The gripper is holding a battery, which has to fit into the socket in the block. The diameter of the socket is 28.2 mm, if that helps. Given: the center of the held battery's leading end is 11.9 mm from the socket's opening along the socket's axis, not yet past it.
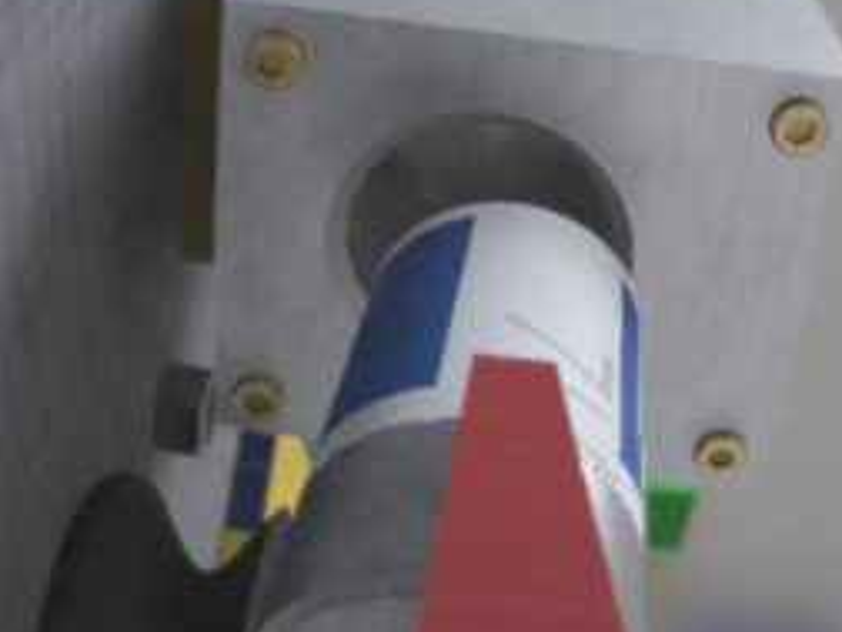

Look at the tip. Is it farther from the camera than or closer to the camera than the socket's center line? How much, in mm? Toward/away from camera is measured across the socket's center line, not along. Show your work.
Tip at (504, 321), socket at (477, 254)
Gap along the axis ≈ 11.9 mm
Pushed straight in, it lands at (508, 259)
Its miss has a component of 2.7 px farther from the camera
Scale that way ≈ 8.34 px/mm
Offset = 2.7 / 8.34 = 0.3 mm
Final answer: Farther, 0.3 mm
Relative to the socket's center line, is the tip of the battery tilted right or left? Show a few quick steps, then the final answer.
Tip at (504, 321)
10 mm back along its center line: (494, 380)
If it were straight, that would be at (499, 381)
The difference has a component of 5.3 px left
At about 11.29 px/mm, that's 5.3 / 11.29 = 0.5 mm
Its back end leans asin(0.5 / 10) = 3° that way, so its tip points right
Final answer: Right
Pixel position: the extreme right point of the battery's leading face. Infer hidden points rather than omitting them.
(639, 336)
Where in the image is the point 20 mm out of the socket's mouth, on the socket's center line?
(465, 363)
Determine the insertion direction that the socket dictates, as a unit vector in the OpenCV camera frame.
[0.01, -0.33, 0.94]
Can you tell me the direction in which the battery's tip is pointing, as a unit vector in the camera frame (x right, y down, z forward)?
[0.06, -0.32, 0.95]
